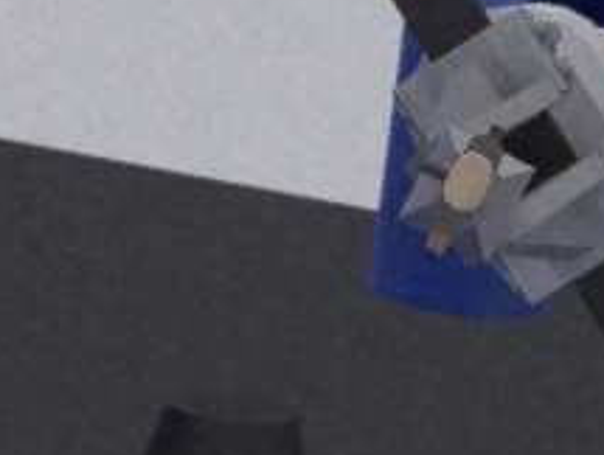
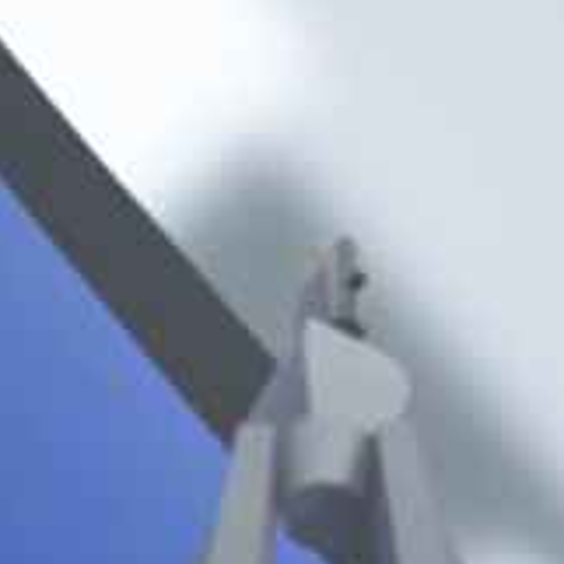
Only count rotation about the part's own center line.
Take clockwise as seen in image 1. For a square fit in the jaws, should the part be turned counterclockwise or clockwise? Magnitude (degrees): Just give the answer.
Clockwise, 30 deg

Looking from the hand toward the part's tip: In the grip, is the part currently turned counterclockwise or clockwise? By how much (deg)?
Clockwise, 30 deg

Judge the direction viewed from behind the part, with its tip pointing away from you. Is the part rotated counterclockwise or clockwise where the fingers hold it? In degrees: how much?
Clockwise, 30 deg

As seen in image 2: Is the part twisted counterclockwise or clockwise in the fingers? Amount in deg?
Clockwise, 30 deg
